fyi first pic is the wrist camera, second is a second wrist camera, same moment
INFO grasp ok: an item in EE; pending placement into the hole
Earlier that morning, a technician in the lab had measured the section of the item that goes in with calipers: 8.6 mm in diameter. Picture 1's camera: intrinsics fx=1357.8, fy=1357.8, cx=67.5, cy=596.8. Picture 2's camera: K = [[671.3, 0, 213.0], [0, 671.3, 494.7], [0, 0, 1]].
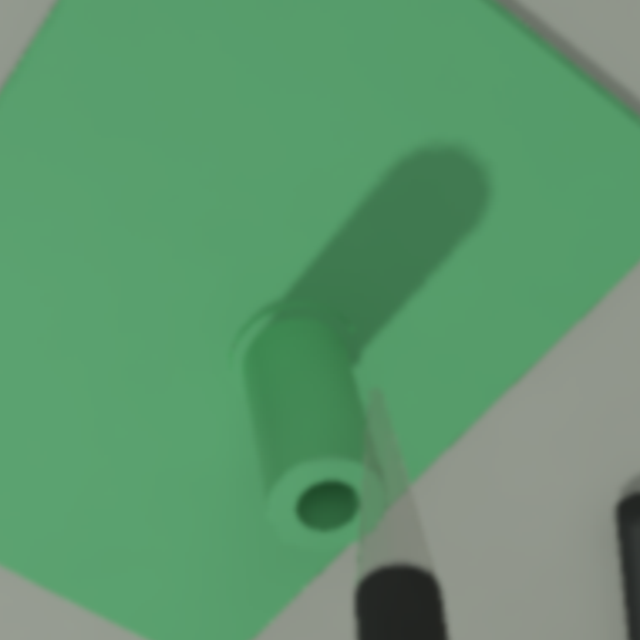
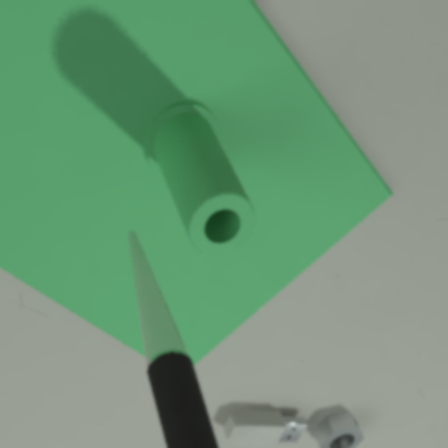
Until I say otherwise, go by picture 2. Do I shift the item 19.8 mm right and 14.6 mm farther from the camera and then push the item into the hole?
No. Swing the item's tail end 2 deg right and 6 deg closer to the camera, pivoting on its tip. Then make that move, and guide it straight in.
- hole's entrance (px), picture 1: (327, 506)
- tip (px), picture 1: (375, 393)
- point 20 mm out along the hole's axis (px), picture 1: (349, 598)
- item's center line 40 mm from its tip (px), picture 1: (398, 607)
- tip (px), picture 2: (131, 233)
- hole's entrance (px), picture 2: (222, 226)
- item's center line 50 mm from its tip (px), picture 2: (183, 416)
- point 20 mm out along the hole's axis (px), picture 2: (246, 278)
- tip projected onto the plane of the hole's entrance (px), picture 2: (123, 210)
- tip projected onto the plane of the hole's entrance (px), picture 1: (364, 355)

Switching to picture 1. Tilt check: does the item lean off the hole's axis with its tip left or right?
right

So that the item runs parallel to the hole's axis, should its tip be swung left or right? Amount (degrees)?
left, 6 deg
